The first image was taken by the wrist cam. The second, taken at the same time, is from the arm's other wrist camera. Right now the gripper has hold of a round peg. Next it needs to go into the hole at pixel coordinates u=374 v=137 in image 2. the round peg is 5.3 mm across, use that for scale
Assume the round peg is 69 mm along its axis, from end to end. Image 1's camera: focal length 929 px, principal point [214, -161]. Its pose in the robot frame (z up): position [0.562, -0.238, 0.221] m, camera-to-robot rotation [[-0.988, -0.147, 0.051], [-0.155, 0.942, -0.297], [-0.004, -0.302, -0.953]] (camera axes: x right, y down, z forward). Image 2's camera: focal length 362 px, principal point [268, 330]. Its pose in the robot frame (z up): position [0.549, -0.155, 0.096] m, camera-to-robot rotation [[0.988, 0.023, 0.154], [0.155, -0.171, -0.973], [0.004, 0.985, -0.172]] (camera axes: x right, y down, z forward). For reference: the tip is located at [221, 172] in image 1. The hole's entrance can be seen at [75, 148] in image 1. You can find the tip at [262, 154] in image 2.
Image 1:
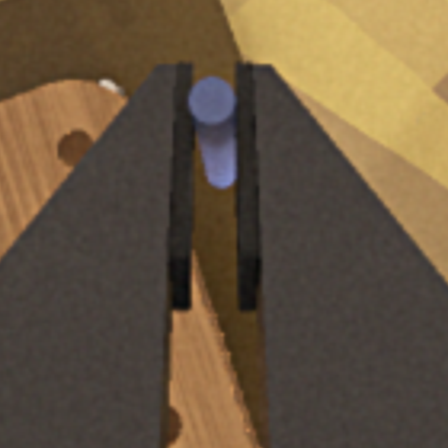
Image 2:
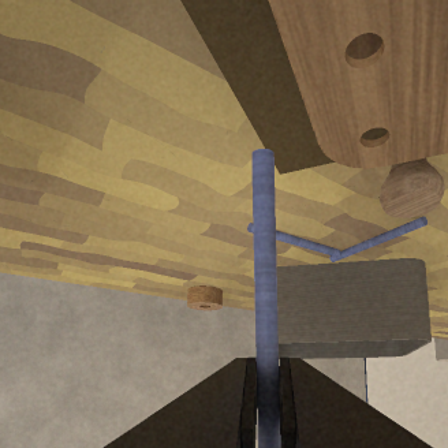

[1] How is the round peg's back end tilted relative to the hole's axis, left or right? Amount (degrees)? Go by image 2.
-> Left, 0.4 degrees

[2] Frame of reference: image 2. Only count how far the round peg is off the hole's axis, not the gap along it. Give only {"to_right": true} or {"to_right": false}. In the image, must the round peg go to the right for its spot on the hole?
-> {"to_right": true}

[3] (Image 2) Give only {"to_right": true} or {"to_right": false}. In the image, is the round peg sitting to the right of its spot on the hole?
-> {"to_right": false}

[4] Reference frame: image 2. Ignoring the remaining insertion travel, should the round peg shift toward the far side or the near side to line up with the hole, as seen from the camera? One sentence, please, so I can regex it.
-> It should shift toward the far side.

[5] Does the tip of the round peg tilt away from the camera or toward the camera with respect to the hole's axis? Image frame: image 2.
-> Toward

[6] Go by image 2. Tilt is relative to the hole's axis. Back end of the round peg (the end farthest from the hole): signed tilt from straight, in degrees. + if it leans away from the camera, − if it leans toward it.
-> 8.8°
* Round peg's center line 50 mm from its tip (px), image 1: [215, 127]
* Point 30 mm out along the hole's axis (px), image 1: [48, 151]
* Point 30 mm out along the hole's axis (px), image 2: [381, 251]
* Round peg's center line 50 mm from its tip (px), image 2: [267, 366]
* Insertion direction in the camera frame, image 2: [0.00, -0.99, 0.17]
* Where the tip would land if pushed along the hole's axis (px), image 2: [262, 126]
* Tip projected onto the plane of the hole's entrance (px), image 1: [221, 170]
